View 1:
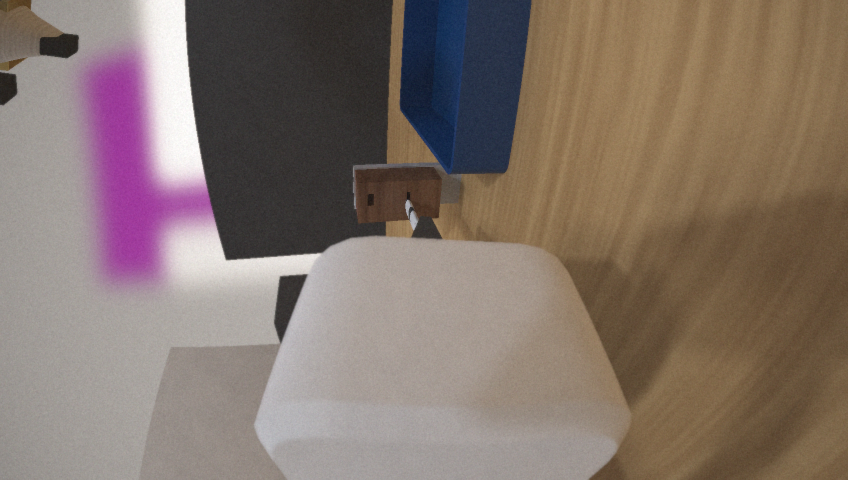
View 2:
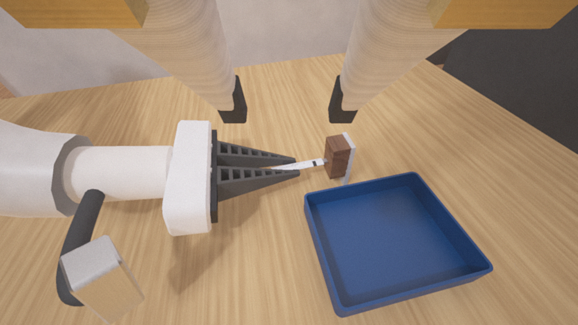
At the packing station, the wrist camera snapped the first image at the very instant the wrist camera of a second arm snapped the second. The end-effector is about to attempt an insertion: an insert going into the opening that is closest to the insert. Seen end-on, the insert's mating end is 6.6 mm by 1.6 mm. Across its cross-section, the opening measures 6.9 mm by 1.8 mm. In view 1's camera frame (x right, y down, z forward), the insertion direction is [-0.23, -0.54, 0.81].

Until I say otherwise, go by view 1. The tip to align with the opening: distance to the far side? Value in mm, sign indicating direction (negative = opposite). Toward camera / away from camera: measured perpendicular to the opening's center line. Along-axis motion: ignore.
-3
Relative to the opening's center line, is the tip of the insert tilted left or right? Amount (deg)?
0°
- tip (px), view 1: (407, 204)
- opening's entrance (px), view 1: (408, 197)
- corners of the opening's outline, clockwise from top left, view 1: (407, 192), (410, 192), (409, 203), (406, 203)
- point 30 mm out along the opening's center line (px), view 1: (420, 225)
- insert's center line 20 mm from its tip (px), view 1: (414, 222)
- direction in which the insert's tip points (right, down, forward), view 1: [-0.23, -0.54, 0.81]
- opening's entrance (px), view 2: (328, 162)
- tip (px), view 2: (326, 160)
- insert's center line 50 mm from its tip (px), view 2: (285, 168)
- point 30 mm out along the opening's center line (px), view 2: (303, 167)
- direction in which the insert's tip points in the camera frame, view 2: [0.97, -0.19, 0.12]
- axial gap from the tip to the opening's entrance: 0 mm
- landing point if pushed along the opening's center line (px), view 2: (327, 160)
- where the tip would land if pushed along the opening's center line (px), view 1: (407, 204)
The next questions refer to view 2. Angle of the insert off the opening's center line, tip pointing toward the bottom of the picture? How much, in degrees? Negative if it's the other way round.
0
